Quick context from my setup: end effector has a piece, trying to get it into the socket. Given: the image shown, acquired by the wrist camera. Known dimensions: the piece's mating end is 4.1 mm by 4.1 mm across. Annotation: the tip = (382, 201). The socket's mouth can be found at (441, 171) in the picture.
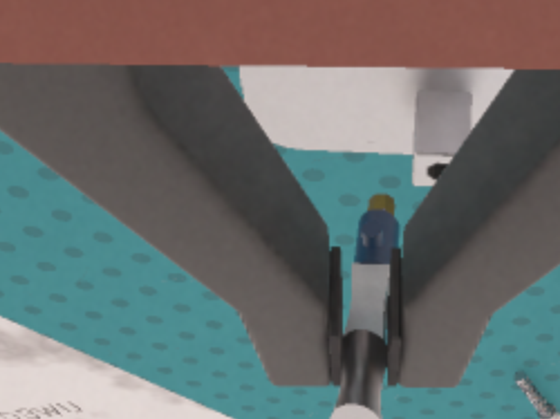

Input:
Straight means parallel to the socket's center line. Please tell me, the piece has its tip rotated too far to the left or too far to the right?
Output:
Too far to the right.
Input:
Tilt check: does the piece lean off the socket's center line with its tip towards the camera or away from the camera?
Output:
Away
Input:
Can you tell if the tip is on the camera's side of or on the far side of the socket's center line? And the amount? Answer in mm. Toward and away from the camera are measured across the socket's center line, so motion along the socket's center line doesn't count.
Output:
Far side, 2 mm
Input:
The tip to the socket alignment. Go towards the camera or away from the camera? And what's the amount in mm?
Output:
Towards, 2 mm
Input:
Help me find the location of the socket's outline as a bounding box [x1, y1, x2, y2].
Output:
[426, 162, 456, 180]
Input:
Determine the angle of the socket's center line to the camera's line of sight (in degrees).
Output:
54°
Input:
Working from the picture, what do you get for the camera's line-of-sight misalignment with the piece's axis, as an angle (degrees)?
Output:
49°
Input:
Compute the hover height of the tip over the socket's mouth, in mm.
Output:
5 mm
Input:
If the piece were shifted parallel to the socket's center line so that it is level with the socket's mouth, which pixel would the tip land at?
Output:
(383, 177)
